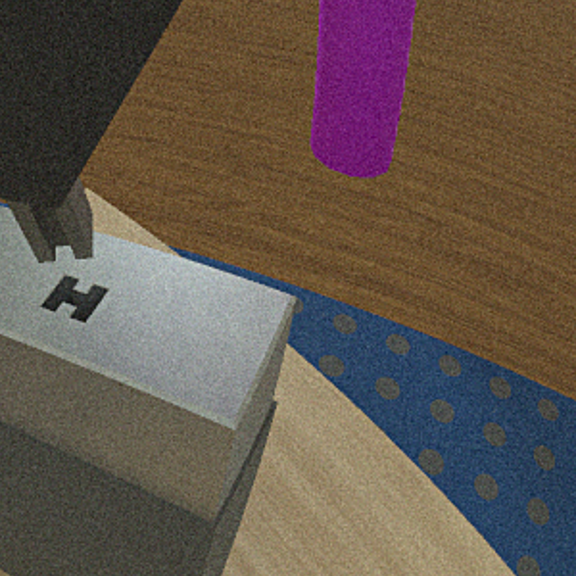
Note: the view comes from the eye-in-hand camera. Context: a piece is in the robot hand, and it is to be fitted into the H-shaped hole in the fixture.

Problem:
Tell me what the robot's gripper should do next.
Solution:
Swing the piece's rear end 9 degrees right and 15 degrees to the far side, pivoting on its bottom. Turn it 25 degrees clockwise, as seen from its rear end. Shift the piece 0.1 cm to the far side. Then slide it straight in.
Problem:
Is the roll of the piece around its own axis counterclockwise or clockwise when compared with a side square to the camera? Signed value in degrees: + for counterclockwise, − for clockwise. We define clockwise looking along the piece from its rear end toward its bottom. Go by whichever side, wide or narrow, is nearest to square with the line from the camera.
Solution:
-20
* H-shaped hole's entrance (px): (74, 297)
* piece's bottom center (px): (66, 238)
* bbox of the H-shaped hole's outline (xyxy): [40, 275, 108, 320]
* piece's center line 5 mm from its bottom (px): (59, 223)
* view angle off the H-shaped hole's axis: 46 degrees
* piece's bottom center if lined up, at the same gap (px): (65, 234)
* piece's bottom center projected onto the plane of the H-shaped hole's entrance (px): (75, 301)
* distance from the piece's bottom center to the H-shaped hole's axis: 0.1 cm
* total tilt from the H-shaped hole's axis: 17 degrees
